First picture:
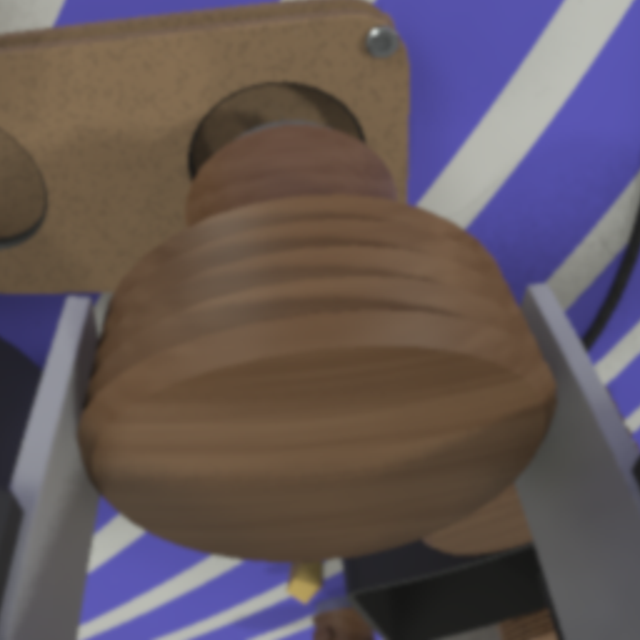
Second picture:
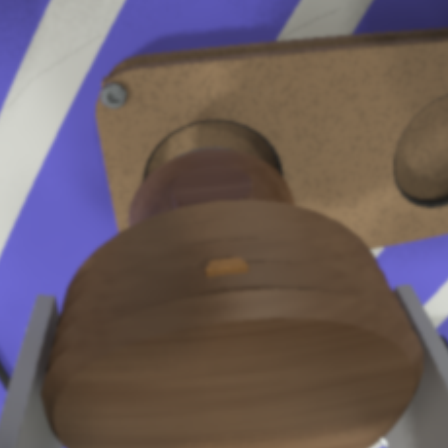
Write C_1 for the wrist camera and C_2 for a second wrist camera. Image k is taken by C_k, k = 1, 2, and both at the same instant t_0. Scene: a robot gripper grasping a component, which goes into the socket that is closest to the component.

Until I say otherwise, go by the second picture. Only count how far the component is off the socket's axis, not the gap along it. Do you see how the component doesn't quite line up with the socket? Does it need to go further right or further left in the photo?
It needs to go further right.
